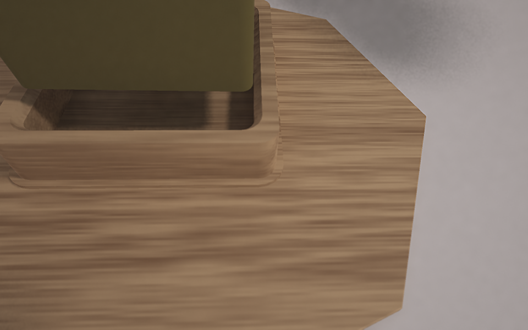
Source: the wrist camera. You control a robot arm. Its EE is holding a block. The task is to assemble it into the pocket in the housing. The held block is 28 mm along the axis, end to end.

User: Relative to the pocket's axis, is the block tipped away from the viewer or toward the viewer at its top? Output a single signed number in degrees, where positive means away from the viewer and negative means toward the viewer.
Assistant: -5
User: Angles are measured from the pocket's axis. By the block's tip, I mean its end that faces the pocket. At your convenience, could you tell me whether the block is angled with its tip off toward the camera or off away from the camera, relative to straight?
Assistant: Away
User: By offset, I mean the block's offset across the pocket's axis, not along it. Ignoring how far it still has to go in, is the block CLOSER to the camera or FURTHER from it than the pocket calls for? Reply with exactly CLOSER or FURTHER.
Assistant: FURTHER
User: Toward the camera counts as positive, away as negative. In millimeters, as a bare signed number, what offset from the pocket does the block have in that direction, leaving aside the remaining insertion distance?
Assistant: -6
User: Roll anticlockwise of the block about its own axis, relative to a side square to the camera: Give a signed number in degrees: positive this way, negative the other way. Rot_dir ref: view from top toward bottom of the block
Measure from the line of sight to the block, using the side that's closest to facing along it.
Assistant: -17
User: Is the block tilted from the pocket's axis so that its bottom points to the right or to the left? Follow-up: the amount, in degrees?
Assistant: right, 1 deg
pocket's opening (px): (155, 54)
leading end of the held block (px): (154, 19)
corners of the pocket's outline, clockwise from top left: (84, 4), (252, 6), (254, 124), (14, 124)
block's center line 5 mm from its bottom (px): (150, 3)
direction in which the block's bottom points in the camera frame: [-0.04, 0.54, 0.84]
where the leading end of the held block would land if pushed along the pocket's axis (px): (159, 42)
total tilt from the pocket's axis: 5 deg
